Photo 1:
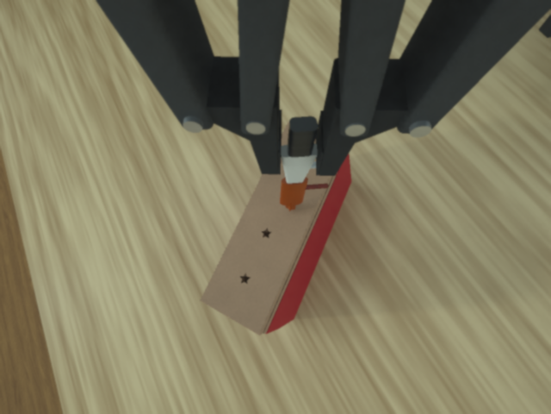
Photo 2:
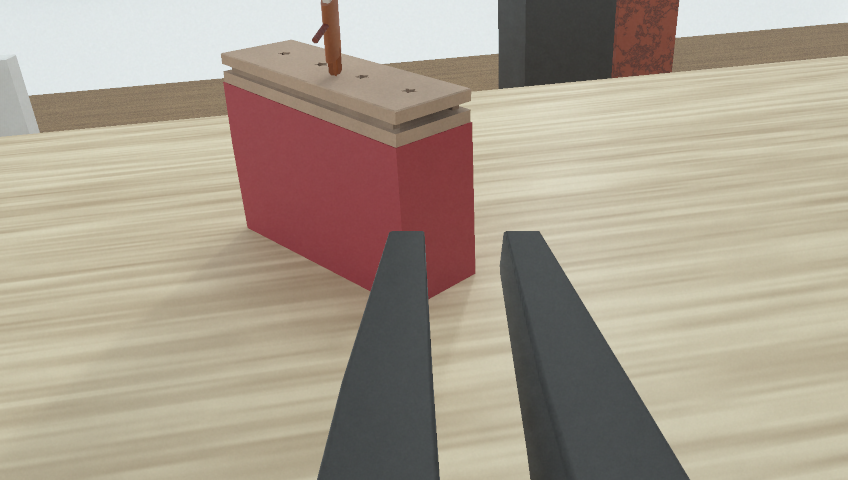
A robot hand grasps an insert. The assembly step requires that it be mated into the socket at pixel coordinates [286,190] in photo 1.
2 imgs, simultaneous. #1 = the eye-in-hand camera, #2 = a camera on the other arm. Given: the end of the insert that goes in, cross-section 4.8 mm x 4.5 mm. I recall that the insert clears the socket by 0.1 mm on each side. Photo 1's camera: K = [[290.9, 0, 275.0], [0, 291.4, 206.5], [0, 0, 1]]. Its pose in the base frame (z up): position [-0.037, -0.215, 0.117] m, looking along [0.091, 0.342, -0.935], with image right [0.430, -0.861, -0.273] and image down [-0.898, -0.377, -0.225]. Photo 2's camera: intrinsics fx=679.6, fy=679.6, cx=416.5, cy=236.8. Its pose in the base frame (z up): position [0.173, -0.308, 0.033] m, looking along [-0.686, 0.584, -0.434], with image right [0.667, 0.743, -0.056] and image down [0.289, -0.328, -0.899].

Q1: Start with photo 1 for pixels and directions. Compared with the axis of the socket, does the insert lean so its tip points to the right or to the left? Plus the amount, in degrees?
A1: 15 degrees left
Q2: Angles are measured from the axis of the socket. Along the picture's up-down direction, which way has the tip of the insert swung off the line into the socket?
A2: Downward
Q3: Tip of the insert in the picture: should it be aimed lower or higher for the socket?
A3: higher
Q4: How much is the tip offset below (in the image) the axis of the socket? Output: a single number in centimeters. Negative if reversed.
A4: +0.94
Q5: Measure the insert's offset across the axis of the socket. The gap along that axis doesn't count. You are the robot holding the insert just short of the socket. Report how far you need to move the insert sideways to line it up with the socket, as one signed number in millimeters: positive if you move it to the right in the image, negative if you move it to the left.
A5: -1.9 mm
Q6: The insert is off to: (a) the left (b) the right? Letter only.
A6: b
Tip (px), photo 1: (290, 208)
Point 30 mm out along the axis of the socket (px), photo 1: (270, 164)
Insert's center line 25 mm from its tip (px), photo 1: (294, 182)
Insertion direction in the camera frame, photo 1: [0.24, 0.29, 0.93]
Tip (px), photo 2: (335, 73)
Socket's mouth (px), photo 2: (362, 76)
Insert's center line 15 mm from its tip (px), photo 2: (331, 33)
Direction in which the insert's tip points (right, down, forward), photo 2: [-0.02, 0.70, 0.71]
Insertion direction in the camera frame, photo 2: [0.01, 0.88, 0.48]
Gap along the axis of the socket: 0.06 cm
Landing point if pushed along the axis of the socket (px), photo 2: (335, 75)
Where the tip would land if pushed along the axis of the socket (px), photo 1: (290, 208)
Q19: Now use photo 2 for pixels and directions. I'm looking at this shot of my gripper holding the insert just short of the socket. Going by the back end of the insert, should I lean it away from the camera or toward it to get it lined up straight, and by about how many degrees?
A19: Away from the camera, 17°
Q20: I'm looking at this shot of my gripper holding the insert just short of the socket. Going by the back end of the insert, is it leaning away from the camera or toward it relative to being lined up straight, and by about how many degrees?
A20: Toward the camera, 17°
